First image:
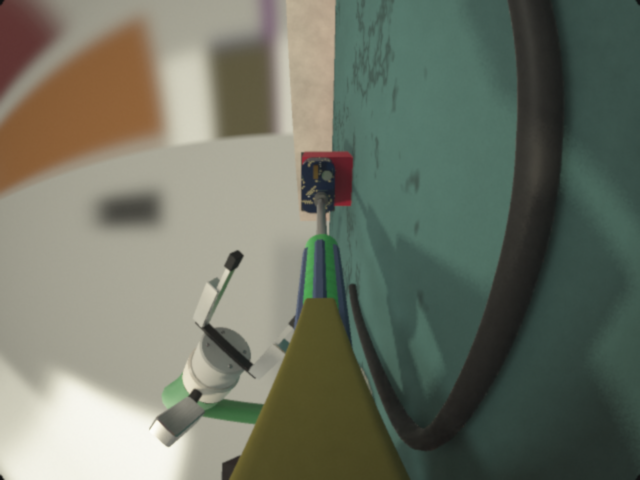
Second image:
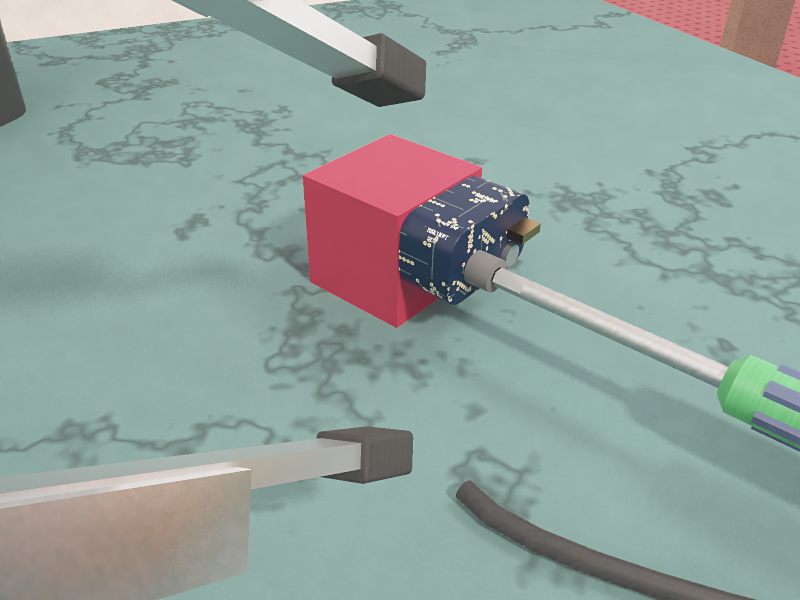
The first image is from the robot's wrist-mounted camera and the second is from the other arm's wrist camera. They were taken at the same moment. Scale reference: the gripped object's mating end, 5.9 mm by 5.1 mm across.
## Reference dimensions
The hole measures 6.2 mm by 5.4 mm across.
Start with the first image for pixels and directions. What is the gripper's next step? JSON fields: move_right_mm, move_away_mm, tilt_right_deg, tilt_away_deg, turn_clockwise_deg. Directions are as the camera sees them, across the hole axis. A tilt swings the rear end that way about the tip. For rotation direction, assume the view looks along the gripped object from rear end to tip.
{"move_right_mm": 0.0, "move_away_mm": -0.1, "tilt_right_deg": 0, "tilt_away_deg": 0, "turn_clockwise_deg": 0}
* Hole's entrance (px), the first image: [321, 201]
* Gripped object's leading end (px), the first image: [321, 201]
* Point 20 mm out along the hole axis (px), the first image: [321, 210]
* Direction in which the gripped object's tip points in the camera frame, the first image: [0.00, -0.45, 0.89]
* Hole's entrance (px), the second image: [496, 276]
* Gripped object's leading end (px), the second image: [497, 276]
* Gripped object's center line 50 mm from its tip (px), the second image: [654, 347]
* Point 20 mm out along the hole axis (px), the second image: [555, 302]
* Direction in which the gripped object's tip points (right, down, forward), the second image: [-0.77, -0.39, 0.52]
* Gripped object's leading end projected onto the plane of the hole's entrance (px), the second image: [496, 276]
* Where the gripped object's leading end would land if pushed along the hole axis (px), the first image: [321, 201]
